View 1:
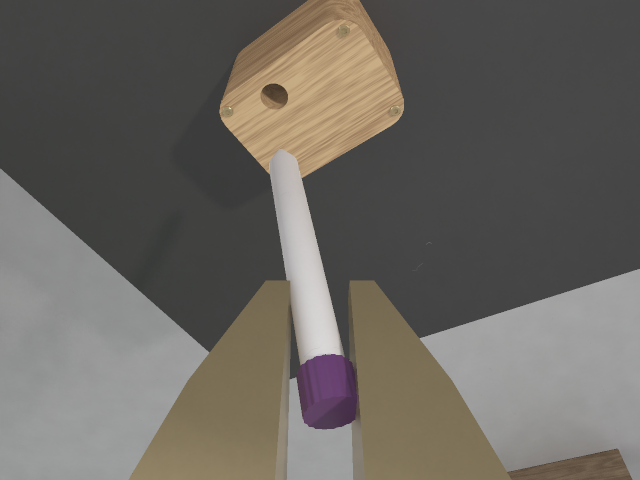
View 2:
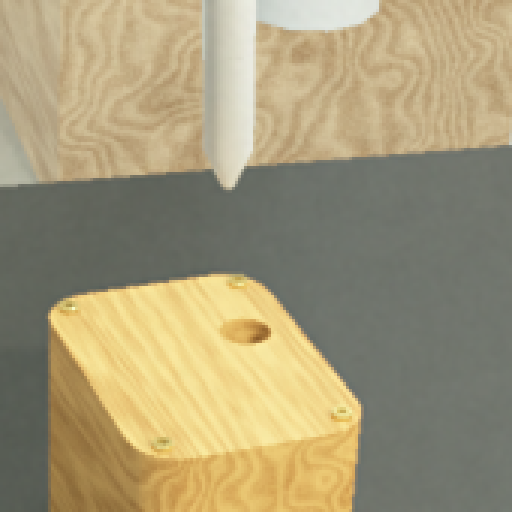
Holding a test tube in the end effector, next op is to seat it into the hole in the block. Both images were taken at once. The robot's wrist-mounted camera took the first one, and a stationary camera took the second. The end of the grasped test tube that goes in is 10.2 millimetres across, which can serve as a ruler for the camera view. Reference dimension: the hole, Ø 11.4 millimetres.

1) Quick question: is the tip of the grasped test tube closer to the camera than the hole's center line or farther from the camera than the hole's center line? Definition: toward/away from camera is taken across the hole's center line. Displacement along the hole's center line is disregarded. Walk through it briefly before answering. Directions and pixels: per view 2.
View 2: tip at (227, 184), hole at (245, 331)
View 1: tip at (280, 151), hole at (274, 96)
Let g be the gap along the axis, d the offset away from view 2's camera, and s the offset to the right in view 2
s ≈ -5.4 mm
In view 2 it looks 29.3 mm out along the axis: 0.87 g + 0.49 d = 29.3
In view 1 it looks 5.4 mm across the axis (right is positive): -0.92 d - 0.4 s = 5.4
Solving: g = 35.7 mm, d = -3.5 mm
Answer: Closer

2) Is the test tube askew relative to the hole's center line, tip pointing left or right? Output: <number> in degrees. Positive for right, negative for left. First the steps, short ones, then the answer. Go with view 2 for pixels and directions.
Tip at (227, 184)
30 mm back along its center line: (228, 55)
If it were straight, that would be at (235, 43)
The difference has a component of 5.6 px left
At about 5.12 px/mm, that's 5.6 / 5.12 = 1.1 mm
Its tail end leans asin(1.1 / 30) = 2° that way, so its tip points right
Answer: +2

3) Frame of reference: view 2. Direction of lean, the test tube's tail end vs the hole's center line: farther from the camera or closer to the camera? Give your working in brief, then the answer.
Tip at (227, 184)
30 mm back along its center line: (228, 55)
If it were straight, that would be at (235, 43)
The difference has a component of 9.9 px closer to the camera
At about 2.09 px/mm, that's 9.9 / 2.09 = 4.7 mm
Its tail end leans asin(4.7 / 30) = 9° that way, so its tip points farther from the camera
Answer: Closer

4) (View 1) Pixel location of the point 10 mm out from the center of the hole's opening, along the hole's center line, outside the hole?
(272, 107)

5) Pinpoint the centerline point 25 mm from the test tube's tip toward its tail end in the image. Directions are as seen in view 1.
(288, 191)

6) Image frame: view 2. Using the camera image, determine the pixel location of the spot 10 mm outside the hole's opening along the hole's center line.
(247, 289)

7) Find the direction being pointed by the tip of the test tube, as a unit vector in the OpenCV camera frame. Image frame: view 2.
[0.00, 0.66, 0.75]

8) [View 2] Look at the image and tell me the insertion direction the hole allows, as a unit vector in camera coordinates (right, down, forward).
[-0.04, 0.77, 0.63]

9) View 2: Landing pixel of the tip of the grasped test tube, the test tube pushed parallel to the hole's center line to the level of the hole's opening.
(219, 338)

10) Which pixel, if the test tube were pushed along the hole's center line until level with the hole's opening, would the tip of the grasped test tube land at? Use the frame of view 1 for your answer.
(285, 107)

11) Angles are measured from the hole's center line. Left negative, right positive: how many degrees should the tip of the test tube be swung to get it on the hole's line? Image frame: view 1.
9°

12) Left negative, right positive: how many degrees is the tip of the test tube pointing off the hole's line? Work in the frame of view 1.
-9°
